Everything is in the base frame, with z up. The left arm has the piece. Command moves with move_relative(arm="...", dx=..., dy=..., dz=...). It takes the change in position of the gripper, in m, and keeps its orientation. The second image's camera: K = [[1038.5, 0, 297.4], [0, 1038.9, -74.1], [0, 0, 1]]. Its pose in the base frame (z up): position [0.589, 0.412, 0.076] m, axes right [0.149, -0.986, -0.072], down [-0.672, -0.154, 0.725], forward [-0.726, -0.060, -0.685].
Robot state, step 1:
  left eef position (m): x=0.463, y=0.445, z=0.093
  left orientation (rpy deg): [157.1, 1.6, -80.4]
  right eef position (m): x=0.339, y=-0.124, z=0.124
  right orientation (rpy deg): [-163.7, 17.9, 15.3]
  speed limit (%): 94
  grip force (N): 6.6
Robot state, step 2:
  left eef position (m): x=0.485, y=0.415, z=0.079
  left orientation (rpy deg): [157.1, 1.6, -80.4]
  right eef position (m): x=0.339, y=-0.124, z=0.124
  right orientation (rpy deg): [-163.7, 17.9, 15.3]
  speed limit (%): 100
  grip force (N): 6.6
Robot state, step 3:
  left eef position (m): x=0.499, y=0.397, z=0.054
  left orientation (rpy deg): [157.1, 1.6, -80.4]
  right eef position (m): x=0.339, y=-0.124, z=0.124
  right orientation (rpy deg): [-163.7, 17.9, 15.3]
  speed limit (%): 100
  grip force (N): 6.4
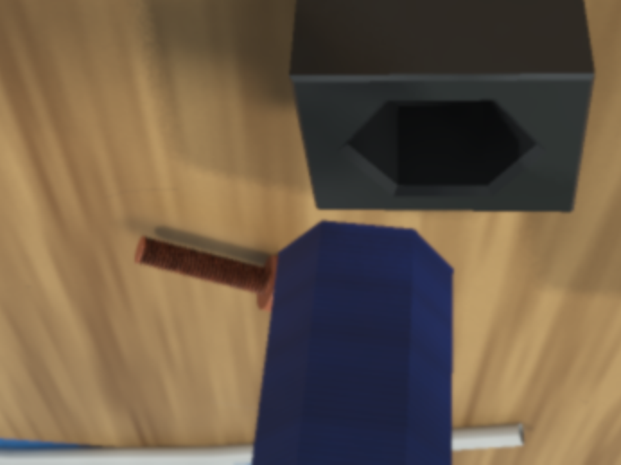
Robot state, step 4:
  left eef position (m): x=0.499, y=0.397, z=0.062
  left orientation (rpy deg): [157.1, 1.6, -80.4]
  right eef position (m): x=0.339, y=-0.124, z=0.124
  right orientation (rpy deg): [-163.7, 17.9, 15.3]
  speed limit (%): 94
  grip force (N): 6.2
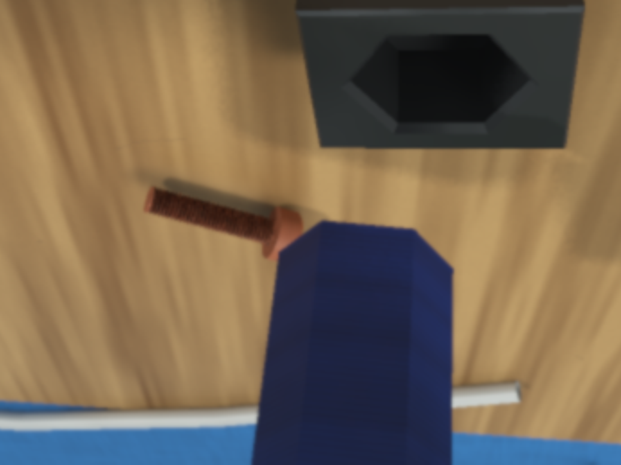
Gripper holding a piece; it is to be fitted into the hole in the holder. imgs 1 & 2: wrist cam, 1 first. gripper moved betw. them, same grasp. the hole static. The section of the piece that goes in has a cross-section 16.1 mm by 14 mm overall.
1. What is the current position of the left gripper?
x=0.499, y=0.397, z=0.062
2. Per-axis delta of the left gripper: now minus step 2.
x=0.014, y=-0.018, z=-0.017
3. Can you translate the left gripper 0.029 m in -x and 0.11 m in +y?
move_relative(arm="left", dx=-0.029, dy=0.110, dz=0.000)
